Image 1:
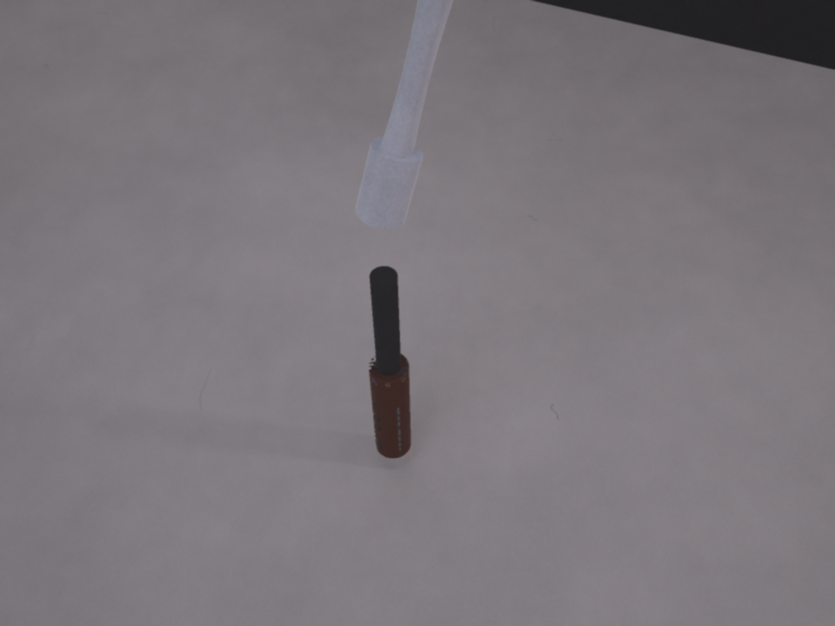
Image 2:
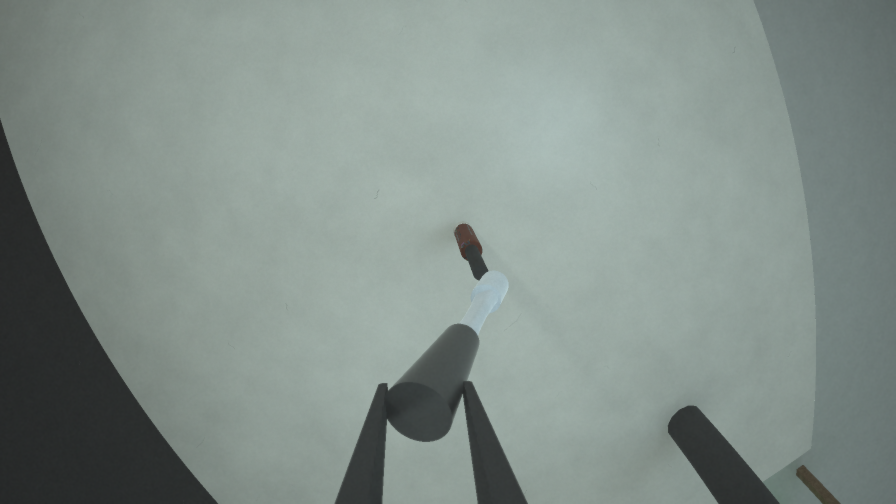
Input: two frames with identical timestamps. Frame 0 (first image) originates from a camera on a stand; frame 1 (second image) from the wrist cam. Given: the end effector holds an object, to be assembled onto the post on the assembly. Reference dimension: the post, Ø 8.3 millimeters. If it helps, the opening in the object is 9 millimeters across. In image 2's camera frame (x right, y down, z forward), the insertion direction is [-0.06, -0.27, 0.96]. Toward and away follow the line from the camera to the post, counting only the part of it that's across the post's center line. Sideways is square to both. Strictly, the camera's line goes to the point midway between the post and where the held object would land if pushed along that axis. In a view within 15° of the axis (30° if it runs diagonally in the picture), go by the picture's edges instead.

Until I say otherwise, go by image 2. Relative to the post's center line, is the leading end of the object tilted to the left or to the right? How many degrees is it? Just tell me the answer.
Right, 18°
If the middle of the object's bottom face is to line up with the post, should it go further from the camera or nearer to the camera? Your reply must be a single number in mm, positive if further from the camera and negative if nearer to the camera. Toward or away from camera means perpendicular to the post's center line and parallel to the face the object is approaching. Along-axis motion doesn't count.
2.2
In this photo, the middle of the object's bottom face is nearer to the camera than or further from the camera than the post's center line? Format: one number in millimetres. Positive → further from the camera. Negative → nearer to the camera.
-2.2
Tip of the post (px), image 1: [383, 276]
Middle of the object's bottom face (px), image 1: [379, 216]
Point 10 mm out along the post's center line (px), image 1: [382, 252]
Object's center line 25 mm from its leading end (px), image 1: [402, 128]
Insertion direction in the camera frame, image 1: [0.01, 0.64, 0.76]
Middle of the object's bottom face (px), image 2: [494, 284]
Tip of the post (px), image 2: [480, 273]
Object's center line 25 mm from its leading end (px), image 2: [483, 303]
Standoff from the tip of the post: 27.9 mm
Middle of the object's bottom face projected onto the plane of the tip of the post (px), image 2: [486, 266]
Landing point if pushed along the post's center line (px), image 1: [384, 287]
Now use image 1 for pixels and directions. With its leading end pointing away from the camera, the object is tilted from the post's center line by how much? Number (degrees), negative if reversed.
-13
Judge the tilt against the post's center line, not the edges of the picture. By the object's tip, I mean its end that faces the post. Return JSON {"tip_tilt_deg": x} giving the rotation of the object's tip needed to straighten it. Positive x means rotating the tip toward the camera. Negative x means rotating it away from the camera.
{"tip_tilt_deg": -13}
